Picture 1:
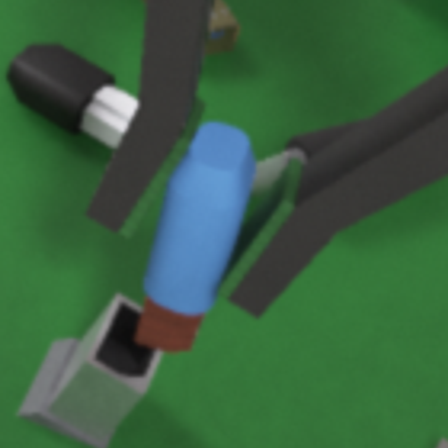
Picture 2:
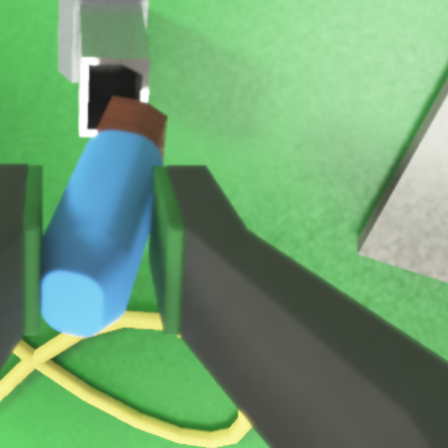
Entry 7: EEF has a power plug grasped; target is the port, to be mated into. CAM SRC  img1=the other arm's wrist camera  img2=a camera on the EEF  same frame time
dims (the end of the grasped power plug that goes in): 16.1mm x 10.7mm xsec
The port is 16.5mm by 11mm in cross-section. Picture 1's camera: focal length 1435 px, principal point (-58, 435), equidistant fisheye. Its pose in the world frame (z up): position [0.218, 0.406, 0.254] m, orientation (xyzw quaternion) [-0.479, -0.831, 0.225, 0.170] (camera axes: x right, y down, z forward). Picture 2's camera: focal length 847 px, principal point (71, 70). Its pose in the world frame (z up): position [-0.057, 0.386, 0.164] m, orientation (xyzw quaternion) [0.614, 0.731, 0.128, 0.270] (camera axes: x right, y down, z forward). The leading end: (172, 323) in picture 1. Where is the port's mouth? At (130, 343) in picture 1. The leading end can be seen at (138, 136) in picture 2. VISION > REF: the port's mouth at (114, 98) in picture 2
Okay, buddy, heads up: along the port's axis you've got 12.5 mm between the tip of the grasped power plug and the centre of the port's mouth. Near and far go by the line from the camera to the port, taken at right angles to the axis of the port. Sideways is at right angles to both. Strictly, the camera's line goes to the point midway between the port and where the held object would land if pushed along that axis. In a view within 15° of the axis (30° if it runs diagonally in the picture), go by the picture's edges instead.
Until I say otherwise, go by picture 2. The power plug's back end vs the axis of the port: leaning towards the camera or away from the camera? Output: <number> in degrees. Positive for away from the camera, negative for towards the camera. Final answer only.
-6
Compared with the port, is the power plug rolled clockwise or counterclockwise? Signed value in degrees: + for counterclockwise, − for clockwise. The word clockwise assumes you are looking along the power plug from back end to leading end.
0
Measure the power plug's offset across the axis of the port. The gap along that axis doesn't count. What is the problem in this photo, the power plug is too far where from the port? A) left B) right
B
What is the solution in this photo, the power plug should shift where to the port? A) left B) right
A
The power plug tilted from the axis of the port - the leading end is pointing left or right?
Right
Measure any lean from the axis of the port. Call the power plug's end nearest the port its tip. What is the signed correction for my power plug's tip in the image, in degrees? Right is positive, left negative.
-16°
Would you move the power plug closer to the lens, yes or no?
Yes
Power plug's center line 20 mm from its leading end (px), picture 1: (192, 252)
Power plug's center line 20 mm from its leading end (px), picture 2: (114, 197)
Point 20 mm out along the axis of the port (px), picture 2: (119, 160)
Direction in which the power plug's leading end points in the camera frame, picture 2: [0.27, -0.46, 0.85]
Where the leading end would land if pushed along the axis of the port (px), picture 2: (133, 99)
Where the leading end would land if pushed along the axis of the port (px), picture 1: (147, 353)
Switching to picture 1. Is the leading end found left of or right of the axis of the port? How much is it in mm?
3.9 mm right
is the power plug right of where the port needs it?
yes
